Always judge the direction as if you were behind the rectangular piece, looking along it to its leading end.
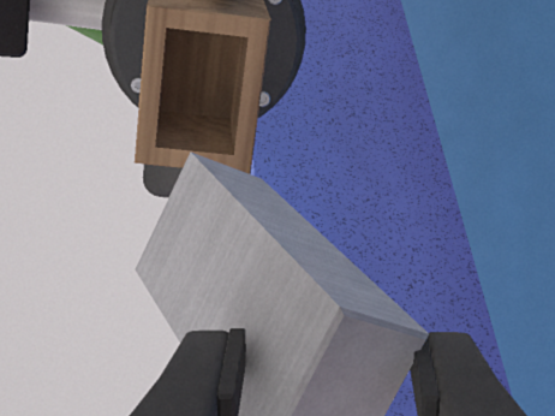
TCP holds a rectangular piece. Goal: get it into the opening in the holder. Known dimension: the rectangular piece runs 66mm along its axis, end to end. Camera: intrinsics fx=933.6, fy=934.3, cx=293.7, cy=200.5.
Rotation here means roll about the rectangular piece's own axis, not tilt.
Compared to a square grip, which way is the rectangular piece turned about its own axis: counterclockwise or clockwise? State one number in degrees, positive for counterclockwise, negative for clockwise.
-30
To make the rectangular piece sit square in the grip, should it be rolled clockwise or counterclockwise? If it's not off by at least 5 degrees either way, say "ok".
Counterclockwise
